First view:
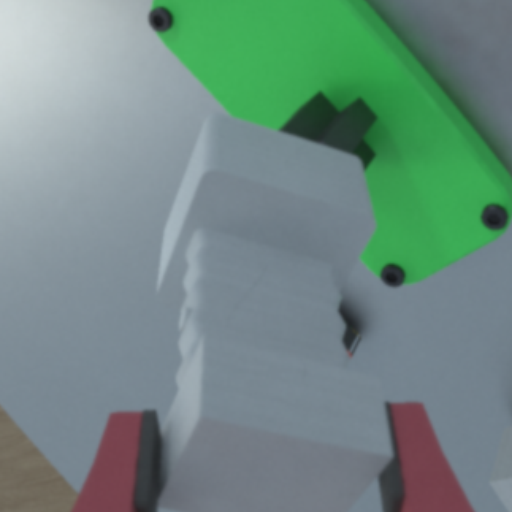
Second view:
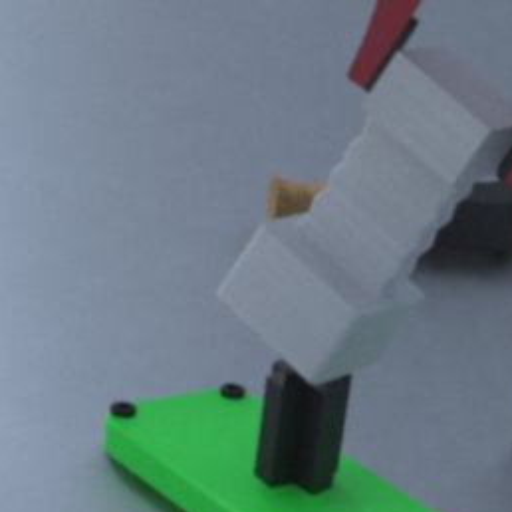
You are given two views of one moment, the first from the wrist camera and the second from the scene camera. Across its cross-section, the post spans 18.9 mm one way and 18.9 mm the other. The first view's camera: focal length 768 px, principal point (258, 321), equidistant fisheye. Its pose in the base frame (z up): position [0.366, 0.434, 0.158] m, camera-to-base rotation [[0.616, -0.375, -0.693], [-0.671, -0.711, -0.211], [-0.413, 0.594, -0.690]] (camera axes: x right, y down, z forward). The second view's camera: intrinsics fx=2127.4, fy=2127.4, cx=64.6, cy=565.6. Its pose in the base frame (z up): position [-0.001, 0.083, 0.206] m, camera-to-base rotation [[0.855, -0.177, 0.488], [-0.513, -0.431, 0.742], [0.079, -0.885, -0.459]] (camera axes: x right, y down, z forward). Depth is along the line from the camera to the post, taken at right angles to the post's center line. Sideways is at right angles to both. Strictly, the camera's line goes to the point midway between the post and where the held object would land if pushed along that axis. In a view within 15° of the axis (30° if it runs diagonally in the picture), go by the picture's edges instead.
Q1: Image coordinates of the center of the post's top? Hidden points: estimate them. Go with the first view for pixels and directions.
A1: (296, 181)

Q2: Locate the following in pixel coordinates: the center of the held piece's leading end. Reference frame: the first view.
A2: (260, 198)

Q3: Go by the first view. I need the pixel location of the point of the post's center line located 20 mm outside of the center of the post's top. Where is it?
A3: (253, 233)

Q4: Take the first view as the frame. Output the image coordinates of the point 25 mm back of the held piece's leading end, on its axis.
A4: (263, 285)

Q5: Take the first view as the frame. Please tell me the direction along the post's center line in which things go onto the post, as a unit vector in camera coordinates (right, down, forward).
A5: [0.41, -0.59, 0.69]

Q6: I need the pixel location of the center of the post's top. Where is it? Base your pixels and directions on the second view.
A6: (310, 367)

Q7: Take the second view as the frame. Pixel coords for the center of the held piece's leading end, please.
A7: (297, 329)

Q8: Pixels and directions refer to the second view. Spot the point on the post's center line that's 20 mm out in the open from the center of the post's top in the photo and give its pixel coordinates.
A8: (323, 280)

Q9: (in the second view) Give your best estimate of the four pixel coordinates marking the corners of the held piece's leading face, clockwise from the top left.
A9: (212, 293), (282, 275), (379, 363), (312, 387)

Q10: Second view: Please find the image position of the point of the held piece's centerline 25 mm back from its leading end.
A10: (360, 239)

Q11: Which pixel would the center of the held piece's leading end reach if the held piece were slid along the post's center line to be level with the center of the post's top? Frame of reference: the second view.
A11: (292, 365)

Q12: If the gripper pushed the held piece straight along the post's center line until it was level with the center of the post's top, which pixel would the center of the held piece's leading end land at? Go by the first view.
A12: (277, 178)

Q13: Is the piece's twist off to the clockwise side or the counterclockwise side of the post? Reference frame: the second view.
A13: counterclockwise

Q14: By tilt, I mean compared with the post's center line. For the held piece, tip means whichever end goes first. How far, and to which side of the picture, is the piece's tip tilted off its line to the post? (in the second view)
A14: 25° to the left

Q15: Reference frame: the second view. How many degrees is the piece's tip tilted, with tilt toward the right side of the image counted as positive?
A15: -25°

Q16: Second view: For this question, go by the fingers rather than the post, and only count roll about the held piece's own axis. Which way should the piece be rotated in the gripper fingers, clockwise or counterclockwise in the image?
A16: Counterclockwise

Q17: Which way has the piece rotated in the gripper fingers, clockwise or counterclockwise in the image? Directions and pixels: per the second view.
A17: Clockwise

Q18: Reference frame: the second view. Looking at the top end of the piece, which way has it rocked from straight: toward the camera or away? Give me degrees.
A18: Toward the camera, 7°

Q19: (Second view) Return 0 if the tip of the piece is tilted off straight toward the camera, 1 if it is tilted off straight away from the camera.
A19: 1
